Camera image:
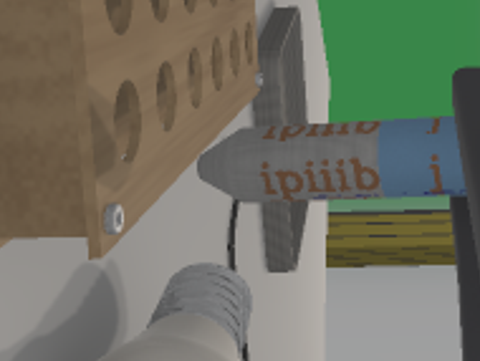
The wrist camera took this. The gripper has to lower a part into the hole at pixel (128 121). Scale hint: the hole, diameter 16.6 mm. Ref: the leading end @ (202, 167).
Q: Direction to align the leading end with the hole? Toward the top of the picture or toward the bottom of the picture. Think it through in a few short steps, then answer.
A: Leading end at (202, 167), hole at (128, 121)
Gap along the axis ≈ 12.7 mm
Pushed straight in, it lands at (141, 168)
Its miss has a component of 48.0 px toward the bottom of the picture
Scale that way ≈ 4.96 px/mm
Offset = 48.0 / 4.96 = 9.7 mm
Answer: up
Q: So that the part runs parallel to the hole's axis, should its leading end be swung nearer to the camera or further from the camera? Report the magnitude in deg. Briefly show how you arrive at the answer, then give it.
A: If it were straight, the part would be seen about 77° from end-on
It's seen about 66° from end-on
Its tail end leans 77 - 66 = 11° nearer to the camera, so its leading end points further from the camera
Answer: nearer, 11°
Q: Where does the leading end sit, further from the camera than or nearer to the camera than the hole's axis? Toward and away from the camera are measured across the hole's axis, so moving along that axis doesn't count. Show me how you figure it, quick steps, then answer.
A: Leading end at (202, 167), hole at (128, 121)
Gap along the axis ≈ 12.7 mm
Pushed straight in, it lands at (141, 168)
Its miss has a component of 12.9 px further from the camera
Scale that way ≈ 1.56 px/mm
Offset = 12.9 / 1.56 = 8.3 mm
Answer: further
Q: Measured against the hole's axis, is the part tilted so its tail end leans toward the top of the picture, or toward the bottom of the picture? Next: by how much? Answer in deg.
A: up, 1°
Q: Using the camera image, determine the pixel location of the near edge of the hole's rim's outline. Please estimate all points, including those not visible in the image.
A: (114, 120)
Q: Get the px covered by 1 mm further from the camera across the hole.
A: 1.6
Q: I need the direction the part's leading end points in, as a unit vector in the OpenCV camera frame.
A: [-0.98, 0.07, 0.20]
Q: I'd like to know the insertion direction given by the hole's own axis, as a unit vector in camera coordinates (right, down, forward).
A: [-1.00, 0.03, 0.02]
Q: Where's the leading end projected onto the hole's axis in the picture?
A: (192, 119)
